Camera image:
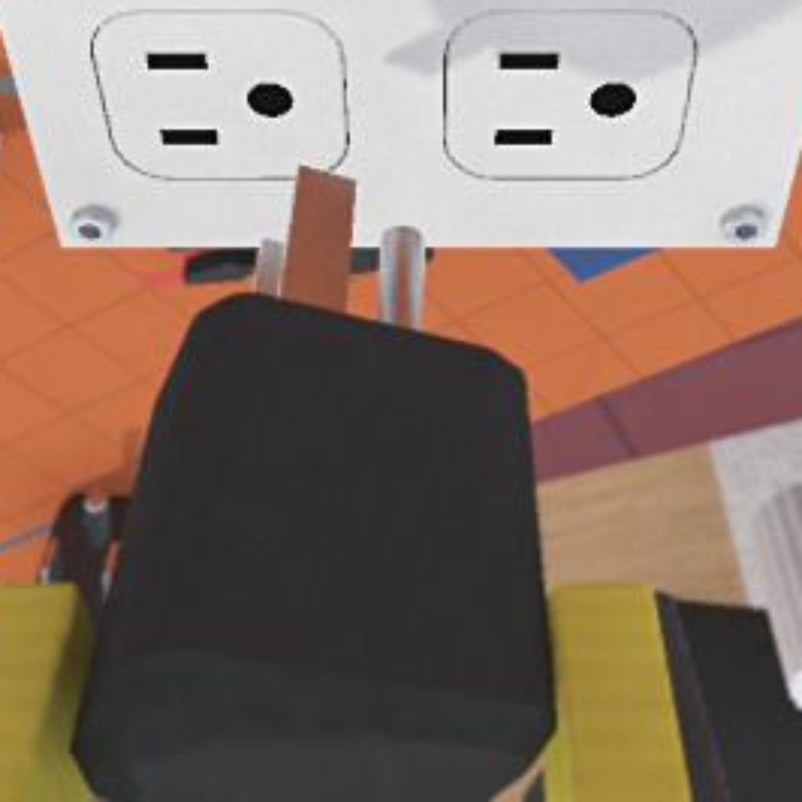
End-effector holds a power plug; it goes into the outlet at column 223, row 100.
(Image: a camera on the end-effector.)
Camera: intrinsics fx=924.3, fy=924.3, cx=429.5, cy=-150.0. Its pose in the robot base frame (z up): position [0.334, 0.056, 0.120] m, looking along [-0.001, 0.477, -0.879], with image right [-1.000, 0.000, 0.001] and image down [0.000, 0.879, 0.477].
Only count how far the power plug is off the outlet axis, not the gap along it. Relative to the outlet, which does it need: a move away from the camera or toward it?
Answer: away

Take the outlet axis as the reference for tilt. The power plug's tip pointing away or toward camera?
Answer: toward

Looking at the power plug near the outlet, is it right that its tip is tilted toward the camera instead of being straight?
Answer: Yes

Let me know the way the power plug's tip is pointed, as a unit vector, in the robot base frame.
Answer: [0.00, -0.04, -1.00]

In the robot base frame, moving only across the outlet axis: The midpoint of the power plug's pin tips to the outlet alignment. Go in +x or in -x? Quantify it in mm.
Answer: +x, 17.7 mm

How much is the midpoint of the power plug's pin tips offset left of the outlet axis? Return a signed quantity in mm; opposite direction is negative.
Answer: -17.2

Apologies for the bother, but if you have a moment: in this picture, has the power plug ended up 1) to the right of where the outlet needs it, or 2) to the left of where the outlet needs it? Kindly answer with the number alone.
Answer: 1

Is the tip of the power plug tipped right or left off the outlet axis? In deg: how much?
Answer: left, 1°

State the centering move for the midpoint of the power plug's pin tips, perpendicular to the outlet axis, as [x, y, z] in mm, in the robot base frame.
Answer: [17.7, 0.4, 0.0]

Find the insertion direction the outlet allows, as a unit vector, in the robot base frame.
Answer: [0.00, 0.00, -1.00]

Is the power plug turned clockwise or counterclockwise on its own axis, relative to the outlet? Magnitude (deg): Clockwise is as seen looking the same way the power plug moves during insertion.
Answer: clockwise, 22°

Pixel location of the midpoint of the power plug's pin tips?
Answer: x=352, y=222

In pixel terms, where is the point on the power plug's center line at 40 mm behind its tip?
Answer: x=313, y=704

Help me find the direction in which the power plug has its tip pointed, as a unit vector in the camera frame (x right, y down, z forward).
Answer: [0.00, -0.51, 0.86]

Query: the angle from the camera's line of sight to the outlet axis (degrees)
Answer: 45°

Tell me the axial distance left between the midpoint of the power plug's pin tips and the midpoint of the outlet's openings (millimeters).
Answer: 19.0 mm

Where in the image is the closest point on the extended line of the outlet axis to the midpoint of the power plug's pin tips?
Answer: x=189, y=225

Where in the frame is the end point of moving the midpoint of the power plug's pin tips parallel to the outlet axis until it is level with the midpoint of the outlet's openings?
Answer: x=363, y=97

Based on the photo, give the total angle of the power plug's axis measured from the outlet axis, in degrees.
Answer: 2°
